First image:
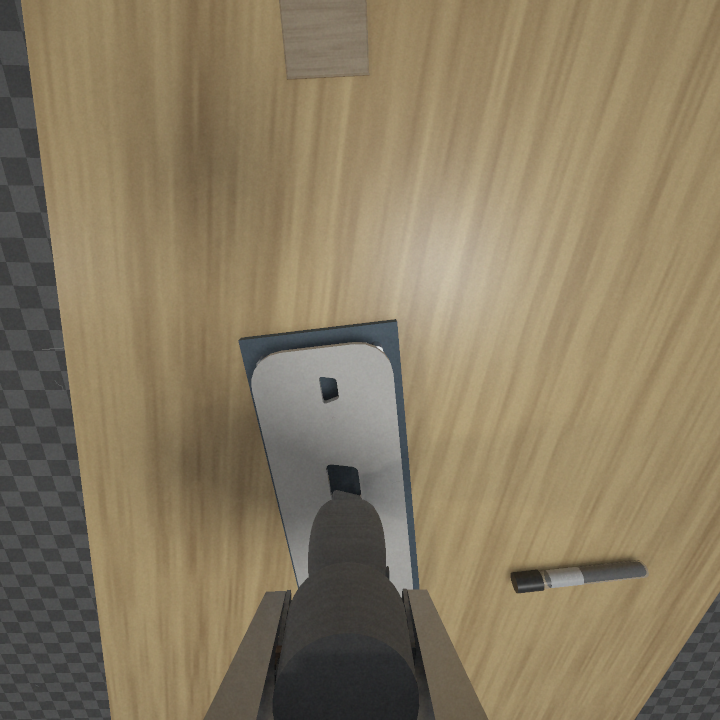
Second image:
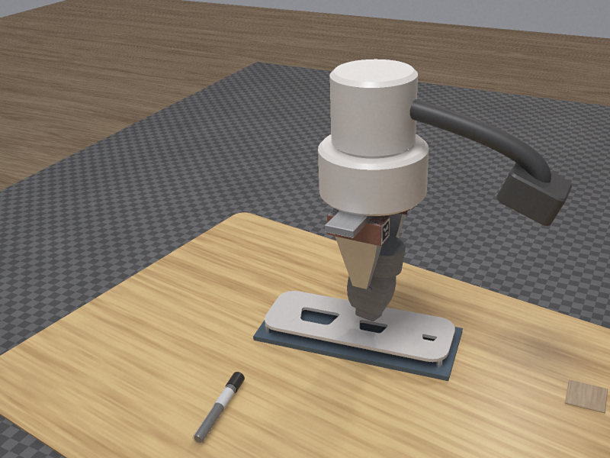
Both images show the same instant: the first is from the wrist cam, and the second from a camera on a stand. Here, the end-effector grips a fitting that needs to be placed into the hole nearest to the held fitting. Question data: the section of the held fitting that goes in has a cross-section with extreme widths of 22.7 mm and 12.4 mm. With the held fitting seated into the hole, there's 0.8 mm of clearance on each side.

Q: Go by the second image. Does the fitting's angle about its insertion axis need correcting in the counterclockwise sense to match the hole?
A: Yes.
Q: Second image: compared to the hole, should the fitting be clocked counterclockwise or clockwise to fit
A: counterclockwise
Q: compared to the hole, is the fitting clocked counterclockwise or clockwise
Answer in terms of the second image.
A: clockwise
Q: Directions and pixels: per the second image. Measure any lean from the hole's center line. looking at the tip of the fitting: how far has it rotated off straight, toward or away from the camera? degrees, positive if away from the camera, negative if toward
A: +3°
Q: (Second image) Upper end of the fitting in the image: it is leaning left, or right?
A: right
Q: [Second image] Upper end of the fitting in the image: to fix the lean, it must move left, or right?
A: left
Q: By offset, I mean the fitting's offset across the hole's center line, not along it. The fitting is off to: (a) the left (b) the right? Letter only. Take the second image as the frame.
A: a
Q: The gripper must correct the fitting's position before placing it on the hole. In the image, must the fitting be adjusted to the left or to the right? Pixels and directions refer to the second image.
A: To the right
